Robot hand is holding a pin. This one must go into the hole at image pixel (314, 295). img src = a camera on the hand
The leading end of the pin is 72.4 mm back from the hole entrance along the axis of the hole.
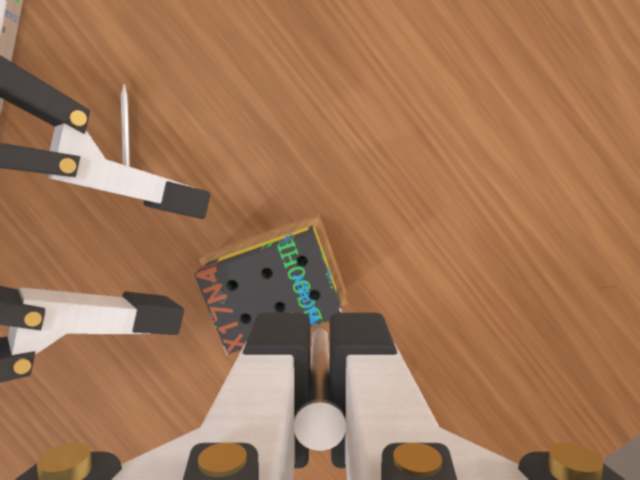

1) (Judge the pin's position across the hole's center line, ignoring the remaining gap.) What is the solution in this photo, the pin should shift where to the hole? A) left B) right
A

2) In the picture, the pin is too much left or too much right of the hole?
Too much right

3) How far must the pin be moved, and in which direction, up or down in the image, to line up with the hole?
13.2 mm down

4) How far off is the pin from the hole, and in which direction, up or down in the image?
13.2 mm up
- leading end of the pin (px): (320,327)
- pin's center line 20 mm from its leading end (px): (320,361)
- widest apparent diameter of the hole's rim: 11 px
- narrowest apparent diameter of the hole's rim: 11 px
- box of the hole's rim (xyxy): [308, 290, 320, 301]
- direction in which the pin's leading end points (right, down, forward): [0.00, -0.17, 0.98]
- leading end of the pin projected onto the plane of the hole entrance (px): (320,263)
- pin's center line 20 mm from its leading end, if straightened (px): (320,361)
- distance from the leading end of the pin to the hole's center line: 13.4 mm
